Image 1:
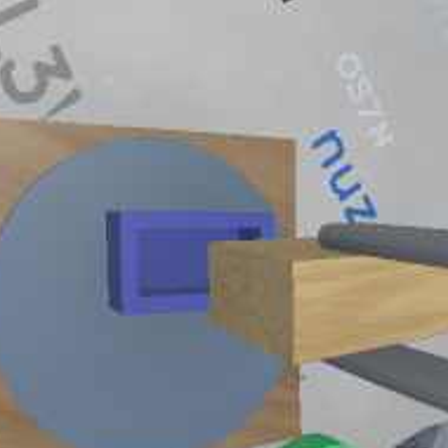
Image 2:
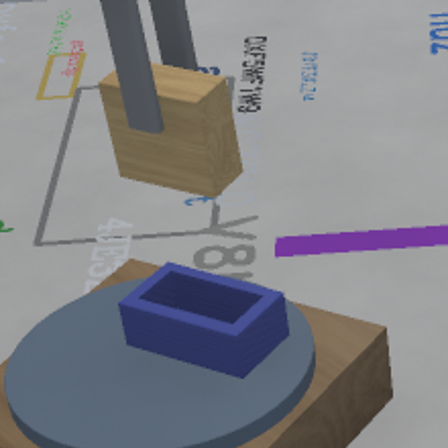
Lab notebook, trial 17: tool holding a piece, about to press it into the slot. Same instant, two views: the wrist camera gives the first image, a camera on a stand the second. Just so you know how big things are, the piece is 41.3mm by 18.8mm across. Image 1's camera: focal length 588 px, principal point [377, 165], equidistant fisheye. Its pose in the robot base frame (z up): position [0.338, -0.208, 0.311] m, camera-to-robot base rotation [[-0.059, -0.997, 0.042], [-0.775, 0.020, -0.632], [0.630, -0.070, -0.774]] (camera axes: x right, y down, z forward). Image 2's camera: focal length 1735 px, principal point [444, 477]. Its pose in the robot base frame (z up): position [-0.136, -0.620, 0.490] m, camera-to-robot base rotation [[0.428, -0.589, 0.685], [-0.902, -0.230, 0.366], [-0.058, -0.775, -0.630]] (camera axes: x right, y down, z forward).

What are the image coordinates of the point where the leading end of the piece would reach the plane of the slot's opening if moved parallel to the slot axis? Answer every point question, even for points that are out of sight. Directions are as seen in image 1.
[204, 261]

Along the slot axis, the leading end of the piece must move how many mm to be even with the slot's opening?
53 mm

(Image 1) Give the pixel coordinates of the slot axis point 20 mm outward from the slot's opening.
[227, 266]

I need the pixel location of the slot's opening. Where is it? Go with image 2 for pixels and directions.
[200, 297]

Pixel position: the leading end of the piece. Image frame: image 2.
[181, 175]

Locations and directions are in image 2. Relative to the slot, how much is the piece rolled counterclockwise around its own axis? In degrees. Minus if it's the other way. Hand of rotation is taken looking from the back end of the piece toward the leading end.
+1

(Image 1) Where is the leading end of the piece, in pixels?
[285, 276]

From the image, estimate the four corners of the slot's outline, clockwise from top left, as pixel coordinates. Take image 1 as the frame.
[137, 228], [260, 227], [261, 289], [138, 297]

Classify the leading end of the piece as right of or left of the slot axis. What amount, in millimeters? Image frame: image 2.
1 mm right

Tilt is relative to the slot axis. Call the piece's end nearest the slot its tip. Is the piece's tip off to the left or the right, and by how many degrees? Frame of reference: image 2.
The right, 2°

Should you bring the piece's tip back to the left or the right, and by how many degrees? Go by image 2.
The left, 2°

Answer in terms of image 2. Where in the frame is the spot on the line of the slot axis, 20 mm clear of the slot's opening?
[192, 252]

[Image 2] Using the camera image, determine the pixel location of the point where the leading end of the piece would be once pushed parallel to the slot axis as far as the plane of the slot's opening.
[202, 297]

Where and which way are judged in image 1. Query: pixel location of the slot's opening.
[201, 261]

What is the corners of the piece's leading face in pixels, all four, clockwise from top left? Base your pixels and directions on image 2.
[120, 177], [150, 151], [243, 172], [214, 199]

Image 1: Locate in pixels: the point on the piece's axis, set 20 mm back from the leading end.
[331, 288]

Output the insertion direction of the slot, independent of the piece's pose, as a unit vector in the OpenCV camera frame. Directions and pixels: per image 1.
[-0.63, 0.07, 0.77]

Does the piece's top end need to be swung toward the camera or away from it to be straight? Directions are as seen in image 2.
The top end needs to be swung away from the camera.

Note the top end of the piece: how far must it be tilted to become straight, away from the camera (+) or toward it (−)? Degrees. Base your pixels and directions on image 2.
2°

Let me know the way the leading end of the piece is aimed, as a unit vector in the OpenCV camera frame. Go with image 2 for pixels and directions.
[0.08, 0.75, 0.66]

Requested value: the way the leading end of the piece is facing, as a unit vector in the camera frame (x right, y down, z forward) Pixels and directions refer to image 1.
[-0.63, 0.02, 0.78]
